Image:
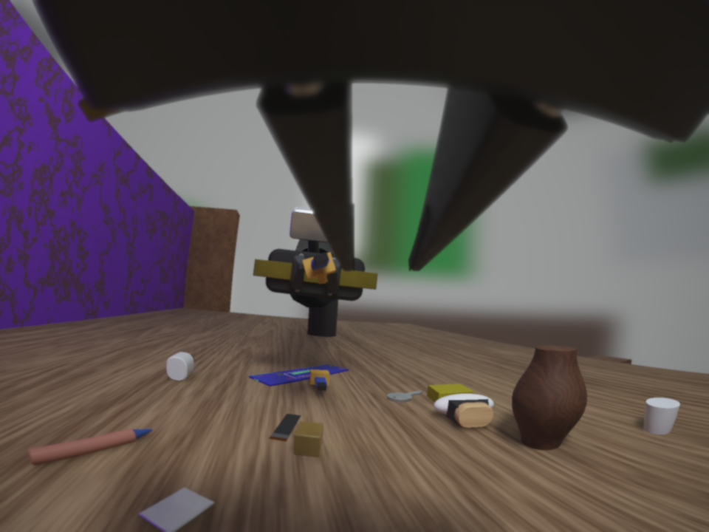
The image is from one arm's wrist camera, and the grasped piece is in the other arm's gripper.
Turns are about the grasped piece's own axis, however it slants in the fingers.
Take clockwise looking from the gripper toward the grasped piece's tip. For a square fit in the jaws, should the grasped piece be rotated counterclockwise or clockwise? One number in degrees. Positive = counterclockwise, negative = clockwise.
23
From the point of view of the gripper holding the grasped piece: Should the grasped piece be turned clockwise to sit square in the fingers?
No
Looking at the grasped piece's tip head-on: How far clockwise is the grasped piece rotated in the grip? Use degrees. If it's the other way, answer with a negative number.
-23
